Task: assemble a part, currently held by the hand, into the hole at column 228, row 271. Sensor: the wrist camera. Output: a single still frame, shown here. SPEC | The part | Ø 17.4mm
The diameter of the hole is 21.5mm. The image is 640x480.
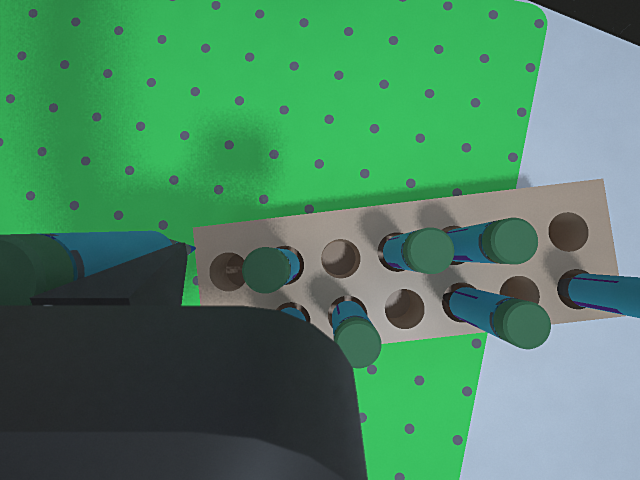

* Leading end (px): (194,248)
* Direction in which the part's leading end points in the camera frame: [0.04, -0.04, 1.00]
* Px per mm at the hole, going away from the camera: 1.8
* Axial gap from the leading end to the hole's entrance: 28.3 mm
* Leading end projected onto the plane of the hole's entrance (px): (215,249)
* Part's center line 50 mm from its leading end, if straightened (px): (125,244)
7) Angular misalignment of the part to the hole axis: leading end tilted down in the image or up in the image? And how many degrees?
Up, 5 degrees
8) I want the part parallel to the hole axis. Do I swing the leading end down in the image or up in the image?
Down
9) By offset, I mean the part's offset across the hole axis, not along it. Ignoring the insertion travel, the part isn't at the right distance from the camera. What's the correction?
Bring it closer to the camera.
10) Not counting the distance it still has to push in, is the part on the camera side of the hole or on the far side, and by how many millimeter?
On the far side, 6.8 mm.
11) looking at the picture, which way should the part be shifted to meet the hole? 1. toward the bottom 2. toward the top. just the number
1
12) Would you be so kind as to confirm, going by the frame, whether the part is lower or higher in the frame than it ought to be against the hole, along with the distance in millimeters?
Higher, 12.8 mm
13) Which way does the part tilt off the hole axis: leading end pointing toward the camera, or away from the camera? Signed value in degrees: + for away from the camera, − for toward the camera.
-2
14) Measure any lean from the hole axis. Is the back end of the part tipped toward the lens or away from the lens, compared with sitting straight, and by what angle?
Away from the lens, 2°
